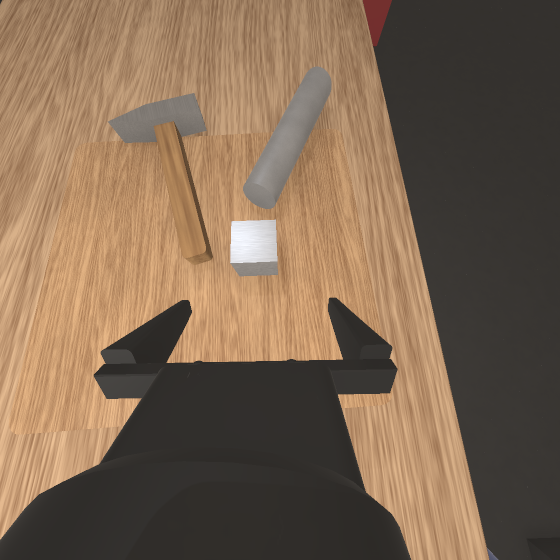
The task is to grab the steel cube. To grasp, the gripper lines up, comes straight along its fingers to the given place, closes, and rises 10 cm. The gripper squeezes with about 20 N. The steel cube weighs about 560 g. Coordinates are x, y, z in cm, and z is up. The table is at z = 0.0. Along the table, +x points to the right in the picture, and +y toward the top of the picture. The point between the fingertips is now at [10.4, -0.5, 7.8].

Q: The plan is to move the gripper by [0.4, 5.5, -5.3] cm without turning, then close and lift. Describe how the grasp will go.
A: It's held firmly, and lifts cleanly.
